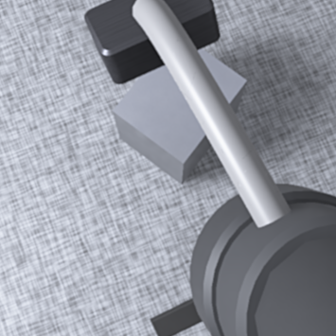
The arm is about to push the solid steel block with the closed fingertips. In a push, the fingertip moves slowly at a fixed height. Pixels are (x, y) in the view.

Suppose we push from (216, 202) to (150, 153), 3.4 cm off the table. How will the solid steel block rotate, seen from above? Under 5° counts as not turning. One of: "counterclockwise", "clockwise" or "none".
clockwise

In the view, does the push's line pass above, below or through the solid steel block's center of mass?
Below it

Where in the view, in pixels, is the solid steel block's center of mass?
(179, 111)

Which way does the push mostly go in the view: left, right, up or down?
left
